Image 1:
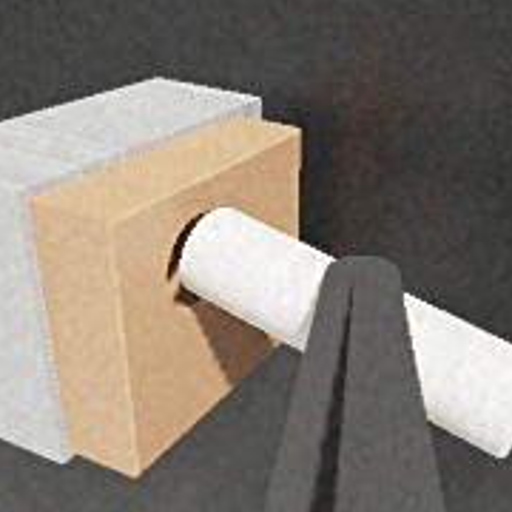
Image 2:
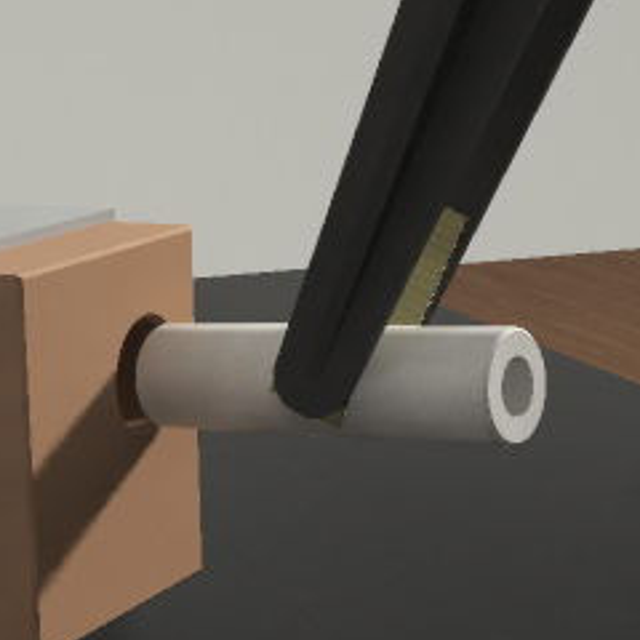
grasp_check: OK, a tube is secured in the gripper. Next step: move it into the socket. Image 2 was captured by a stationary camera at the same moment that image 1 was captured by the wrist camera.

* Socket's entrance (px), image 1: [200, 263]
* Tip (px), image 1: [211, 249]
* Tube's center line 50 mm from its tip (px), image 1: [387, 340]
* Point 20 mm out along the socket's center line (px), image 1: [270, 283]
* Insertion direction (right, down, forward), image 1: [-0.91, -0.25, 0.33]
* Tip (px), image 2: [169, 375]
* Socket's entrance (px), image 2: [147, 374]
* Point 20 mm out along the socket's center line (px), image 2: [231, 381]
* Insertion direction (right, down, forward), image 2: [-0.84, -0.08, 0.54]
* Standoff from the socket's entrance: 2.9 mm
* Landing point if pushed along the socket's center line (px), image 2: [157, 374]
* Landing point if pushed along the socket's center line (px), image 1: [201, 247]
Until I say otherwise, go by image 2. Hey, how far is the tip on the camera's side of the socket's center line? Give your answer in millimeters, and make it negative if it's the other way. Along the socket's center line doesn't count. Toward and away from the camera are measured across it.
-4.2
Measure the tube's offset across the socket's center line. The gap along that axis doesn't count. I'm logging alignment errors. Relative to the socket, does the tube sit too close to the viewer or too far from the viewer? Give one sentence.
It sits too far from the viewer.
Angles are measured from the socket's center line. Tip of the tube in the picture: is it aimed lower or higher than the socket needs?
lower
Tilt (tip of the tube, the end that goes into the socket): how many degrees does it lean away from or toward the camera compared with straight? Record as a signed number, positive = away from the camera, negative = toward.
10°
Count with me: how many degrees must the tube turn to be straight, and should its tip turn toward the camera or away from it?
10 degrees, toward the camera.
